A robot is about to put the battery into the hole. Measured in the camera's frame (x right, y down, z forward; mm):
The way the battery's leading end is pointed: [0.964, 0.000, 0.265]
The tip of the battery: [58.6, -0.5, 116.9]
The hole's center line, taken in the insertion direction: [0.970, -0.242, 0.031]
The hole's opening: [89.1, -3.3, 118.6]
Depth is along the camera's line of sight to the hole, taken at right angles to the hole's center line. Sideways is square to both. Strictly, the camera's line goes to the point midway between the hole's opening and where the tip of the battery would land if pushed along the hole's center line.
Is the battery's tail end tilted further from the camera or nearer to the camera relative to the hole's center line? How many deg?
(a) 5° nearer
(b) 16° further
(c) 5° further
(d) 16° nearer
d

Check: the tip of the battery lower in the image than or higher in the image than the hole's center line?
higher

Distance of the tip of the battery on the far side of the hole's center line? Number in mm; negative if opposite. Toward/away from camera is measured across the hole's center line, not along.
-1

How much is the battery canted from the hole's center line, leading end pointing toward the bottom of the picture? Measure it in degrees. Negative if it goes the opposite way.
11
